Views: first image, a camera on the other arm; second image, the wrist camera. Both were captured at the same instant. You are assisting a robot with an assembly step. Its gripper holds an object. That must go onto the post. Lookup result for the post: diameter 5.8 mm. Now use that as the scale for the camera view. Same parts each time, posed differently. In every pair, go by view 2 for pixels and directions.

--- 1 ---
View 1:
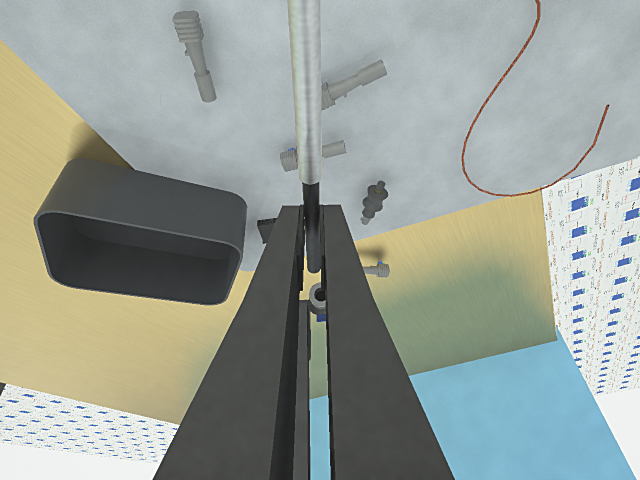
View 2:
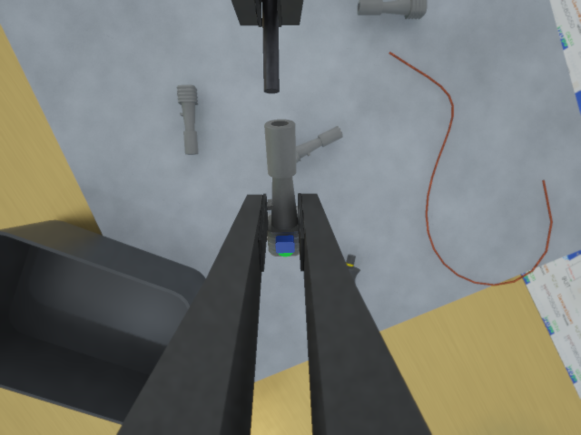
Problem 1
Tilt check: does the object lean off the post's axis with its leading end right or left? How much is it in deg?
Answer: left, 2 degrees

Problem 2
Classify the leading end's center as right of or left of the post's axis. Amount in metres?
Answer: right, 0.0027 m

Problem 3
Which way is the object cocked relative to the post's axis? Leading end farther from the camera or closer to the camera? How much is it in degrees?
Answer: closer, 30 degrees

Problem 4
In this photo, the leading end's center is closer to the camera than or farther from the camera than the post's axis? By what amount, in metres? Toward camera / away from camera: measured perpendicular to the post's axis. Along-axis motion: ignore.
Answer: closer, 0.0048 m

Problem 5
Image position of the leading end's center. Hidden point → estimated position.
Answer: (279, 123)

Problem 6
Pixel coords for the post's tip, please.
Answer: (271, 91)

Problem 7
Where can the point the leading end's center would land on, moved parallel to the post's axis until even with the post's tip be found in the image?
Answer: (279, 86)

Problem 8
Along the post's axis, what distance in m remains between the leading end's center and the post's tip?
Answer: 0.0127 m

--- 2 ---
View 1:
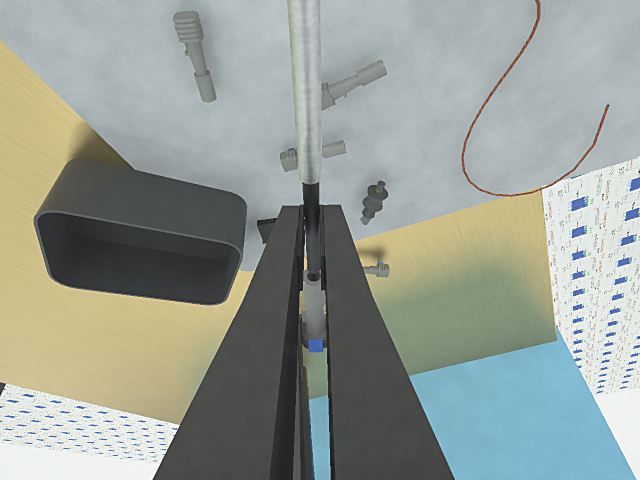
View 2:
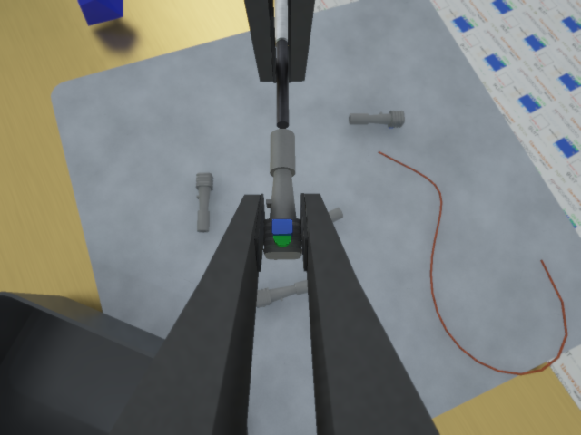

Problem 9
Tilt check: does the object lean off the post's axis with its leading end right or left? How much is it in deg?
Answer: 0 degrees

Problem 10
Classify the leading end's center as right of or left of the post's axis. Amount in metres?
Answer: left, 0.0001 m

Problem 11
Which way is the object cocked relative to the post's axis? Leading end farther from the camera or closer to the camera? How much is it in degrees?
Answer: 0 degrees

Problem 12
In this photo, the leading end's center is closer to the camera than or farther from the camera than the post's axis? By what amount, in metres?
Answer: 0.0000 m

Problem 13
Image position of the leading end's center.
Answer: (282, 135)

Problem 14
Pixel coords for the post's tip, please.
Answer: (282, 125)

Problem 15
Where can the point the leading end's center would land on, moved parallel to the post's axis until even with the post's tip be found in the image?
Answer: (282, 125)

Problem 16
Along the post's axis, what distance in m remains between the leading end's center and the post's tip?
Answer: 0.0054 m
